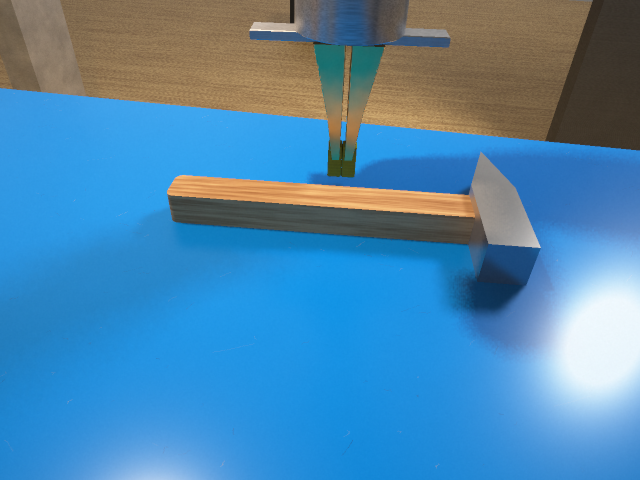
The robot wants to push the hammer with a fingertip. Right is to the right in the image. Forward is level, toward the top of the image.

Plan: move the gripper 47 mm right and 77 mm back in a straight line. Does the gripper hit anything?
Yes.
